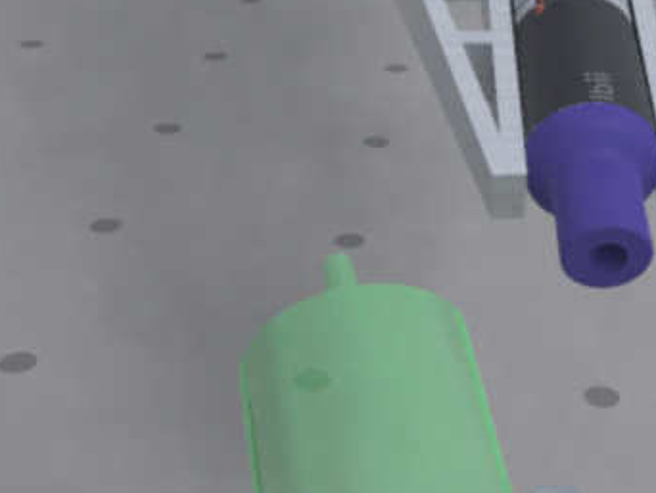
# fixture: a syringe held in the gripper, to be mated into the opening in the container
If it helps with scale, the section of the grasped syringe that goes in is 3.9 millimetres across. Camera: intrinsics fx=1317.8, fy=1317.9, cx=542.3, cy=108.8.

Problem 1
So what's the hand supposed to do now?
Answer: Swing the syringe's tail end 10° left and 5° towards the camera, pivoting on its tip. Move the syringe 30.3 mm right and 2.7 mm away from the camera. Then slide it straight in.
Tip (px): (336, 262)
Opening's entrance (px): (607, 258)
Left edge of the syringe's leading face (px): (322, 265)
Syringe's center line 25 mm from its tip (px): (375, 457)
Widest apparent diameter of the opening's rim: 43 px
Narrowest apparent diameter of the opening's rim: 29 px
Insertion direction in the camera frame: [-0.08, -0.64, 0.76]
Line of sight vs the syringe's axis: 51°
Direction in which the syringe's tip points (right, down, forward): [-0.26, -0.68, 0.68]
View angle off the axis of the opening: 47°
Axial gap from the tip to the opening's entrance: 0.7 mm
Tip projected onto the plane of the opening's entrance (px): (336, 258)
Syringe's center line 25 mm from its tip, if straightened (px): (326, 452)
